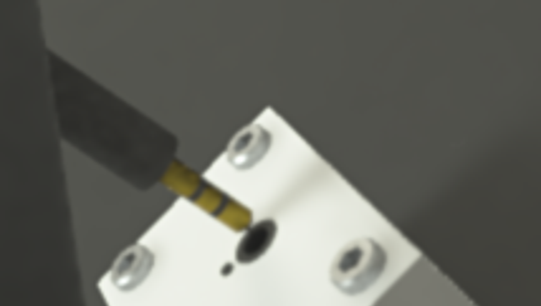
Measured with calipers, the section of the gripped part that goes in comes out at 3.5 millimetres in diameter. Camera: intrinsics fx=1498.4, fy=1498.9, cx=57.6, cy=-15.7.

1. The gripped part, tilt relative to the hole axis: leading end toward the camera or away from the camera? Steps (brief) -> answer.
Leading end at (246, 223)
20 mm back along its center line: (117, 136)
If it were straight, that would be at (133, 120)
The difference has a component of 3.1 px away from the camera
At about 3.43 px/mm, that's 3.1 / 3.43 = 0.9 mm
Its tail end leans asin(0.9 / 20) = 3° that way, so its leading end points toward the camera
=> Toward

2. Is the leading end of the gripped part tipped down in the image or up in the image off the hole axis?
Up

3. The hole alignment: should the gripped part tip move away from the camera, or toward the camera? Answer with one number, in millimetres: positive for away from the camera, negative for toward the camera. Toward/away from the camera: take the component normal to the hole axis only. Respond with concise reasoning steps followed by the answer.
Leading end at (246, 223), hole at (256, 241)
Gap along the axis ≈ 1.2 mm
Pushed straight in, it lands at (253, 229)
Its miss has a component of 10.7 px away from the camera
Scale that way ≈ 4.22 px/mm
Offset = 10.7 / 4.22 = 2.5 mm
=> -2.5
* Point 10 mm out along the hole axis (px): (200, 190)
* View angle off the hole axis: 60°
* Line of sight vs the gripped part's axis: 64°
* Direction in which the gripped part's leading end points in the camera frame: [0.79, 0.55, 0.27]
